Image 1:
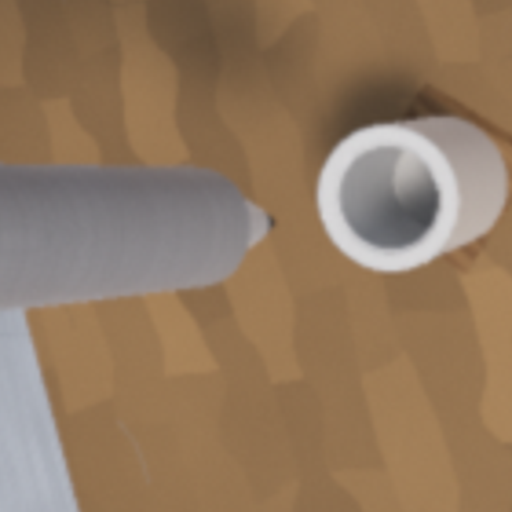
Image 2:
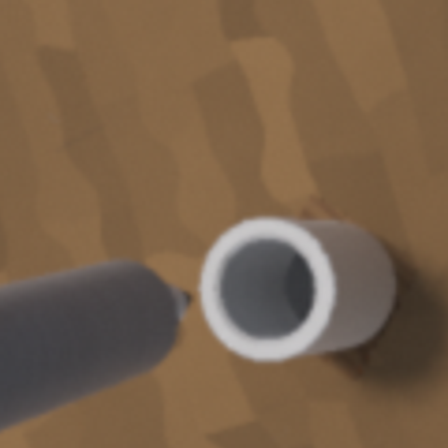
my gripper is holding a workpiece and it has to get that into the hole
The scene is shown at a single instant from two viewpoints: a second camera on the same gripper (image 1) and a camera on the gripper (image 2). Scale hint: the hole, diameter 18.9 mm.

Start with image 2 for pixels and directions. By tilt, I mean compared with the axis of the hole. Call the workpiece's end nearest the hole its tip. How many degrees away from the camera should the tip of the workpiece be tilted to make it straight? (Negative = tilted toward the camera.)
-2°
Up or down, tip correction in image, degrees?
Down 4°
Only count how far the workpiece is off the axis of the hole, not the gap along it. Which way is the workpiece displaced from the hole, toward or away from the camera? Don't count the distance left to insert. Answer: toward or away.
toward
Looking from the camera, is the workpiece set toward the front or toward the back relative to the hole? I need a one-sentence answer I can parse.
It is set toward the front.
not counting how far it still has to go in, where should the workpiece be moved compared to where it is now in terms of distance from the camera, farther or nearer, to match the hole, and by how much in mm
farther, 5 mm
